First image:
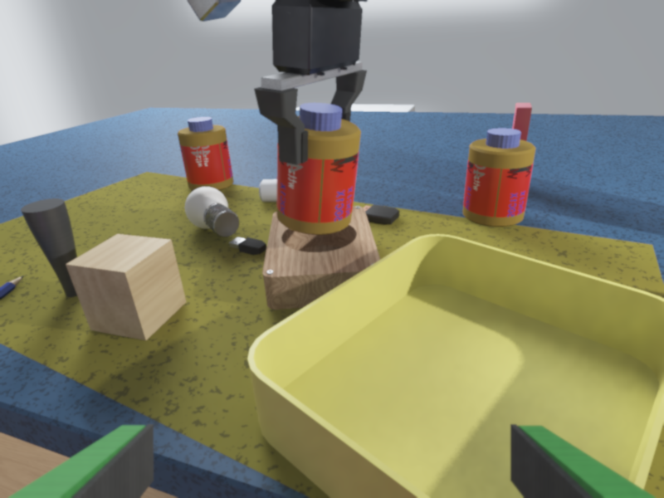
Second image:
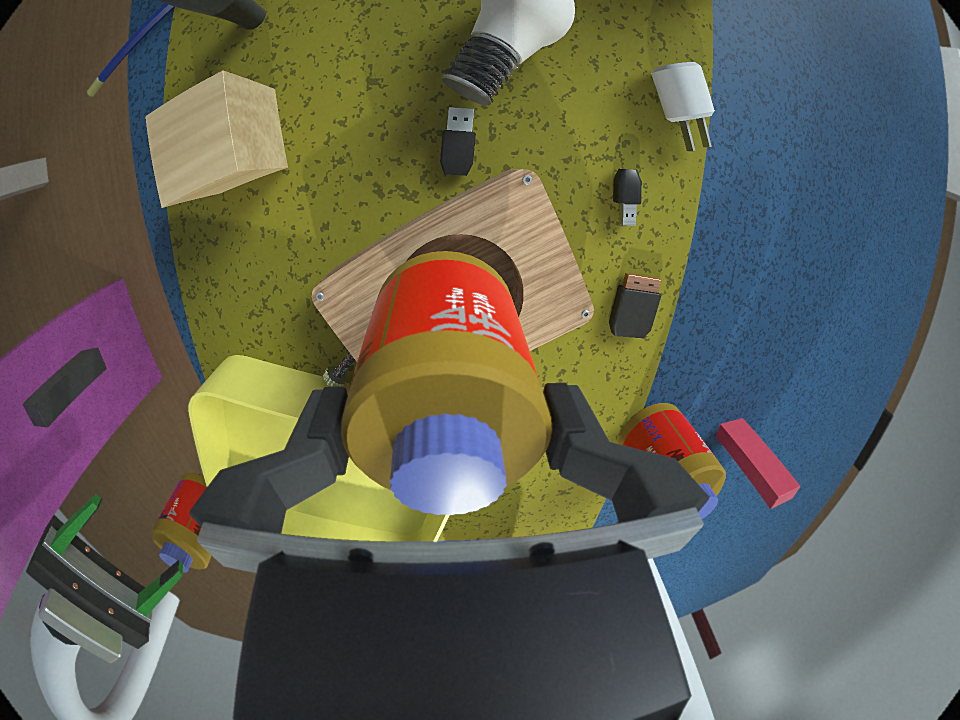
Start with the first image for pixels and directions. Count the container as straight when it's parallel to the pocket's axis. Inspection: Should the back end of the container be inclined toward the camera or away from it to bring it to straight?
The back end should be inclined 4° away from the camera.

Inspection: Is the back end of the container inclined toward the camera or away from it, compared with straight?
The back end is inclined 4° toward the camera.

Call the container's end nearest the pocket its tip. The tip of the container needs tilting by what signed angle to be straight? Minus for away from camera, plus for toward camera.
+4°

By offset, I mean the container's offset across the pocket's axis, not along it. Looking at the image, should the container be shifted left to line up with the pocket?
No

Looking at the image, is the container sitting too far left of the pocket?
Yes

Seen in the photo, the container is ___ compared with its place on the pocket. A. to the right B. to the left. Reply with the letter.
B

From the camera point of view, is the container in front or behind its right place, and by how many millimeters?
In front, 6 mm

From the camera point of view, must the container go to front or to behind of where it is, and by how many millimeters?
To behind, 6 mm

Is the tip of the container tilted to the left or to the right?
The tip is tilted to the left.
